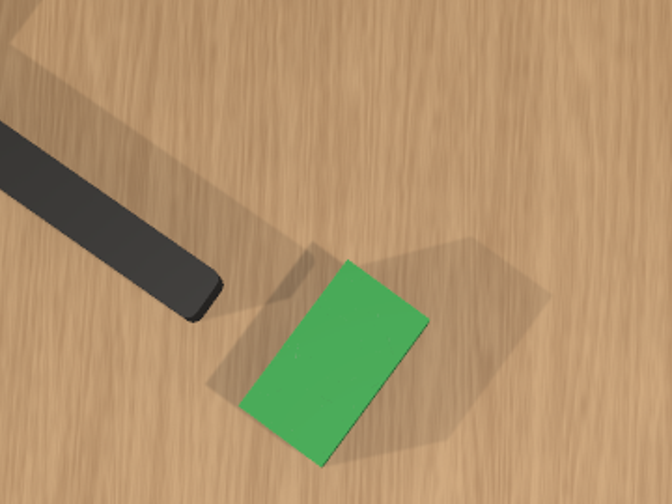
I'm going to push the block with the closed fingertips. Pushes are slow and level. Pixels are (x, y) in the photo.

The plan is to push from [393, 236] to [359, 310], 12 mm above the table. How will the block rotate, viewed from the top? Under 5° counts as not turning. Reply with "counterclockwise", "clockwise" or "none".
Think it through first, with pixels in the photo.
In the photo, it goes mostly down.
The center of mass is at [335, 364].
The push's line passes through the center of mass.
Pushing down, through the center of mass, slides it with almost no turn.
Answer: none
